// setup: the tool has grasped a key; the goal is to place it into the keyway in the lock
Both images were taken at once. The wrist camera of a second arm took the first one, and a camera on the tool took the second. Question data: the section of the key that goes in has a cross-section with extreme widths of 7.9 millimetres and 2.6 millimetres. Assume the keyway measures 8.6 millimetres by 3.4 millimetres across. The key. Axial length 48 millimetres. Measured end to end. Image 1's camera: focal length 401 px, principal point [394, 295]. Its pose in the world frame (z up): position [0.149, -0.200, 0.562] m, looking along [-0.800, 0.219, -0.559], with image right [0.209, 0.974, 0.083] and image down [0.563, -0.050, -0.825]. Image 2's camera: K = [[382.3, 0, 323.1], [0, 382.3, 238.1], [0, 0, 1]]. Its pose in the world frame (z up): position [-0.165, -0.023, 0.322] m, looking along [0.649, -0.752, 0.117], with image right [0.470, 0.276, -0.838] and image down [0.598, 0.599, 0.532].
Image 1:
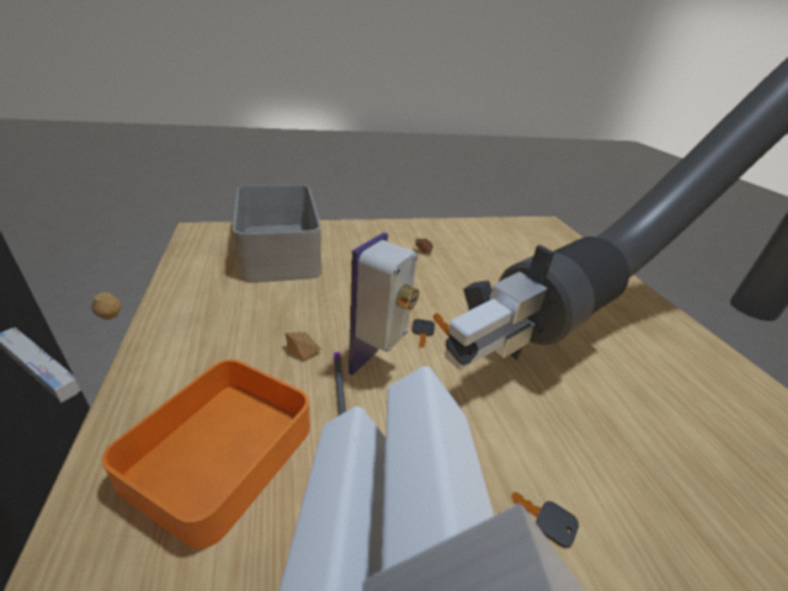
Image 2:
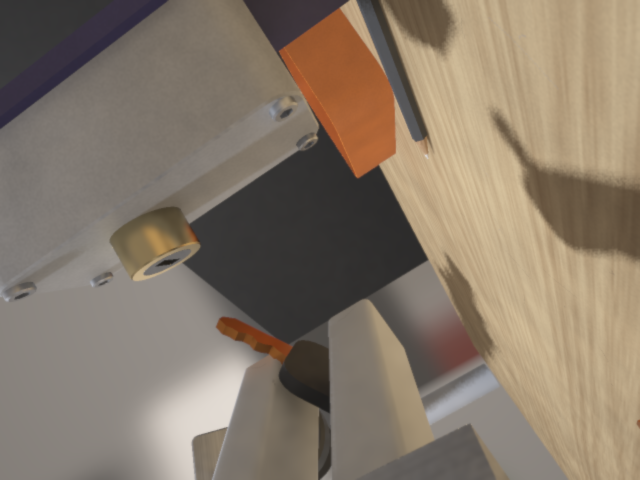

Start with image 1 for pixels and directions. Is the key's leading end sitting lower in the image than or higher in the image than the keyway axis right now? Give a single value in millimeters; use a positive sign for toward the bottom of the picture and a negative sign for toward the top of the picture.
3.7

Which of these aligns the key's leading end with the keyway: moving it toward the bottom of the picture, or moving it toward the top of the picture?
Up

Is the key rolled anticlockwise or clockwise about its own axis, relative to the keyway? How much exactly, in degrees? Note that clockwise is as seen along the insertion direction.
Unclear from this view: probably between 11 deg clockwise and 19 deg anticlockwise. A closer look or another angle would help.

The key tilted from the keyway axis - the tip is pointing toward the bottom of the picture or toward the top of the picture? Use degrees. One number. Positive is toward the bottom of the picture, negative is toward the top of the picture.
-27

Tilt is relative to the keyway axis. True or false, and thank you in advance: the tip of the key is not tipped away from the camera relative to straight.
True
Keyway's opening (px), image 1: [413, 300]
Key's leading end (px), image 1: [434, 313]
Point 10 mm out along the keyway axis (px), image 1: [424, 304]
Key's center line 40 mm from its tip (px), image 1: [466, 351]
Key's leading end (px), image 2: [219, 321]
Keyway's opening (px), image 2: [167, 262]
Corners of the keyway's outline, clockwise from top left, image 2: [154, 266], [164, 259], [180, 258], [171, 264]
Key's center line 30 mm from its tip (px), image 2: [316, 370]
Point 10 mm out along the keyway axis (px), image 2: [186, 293]
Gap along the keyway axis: 21.3 mm
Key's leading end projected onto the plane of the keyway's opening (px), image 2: [180, 256]
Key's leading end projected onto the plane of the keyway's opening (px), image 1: [411, 304]
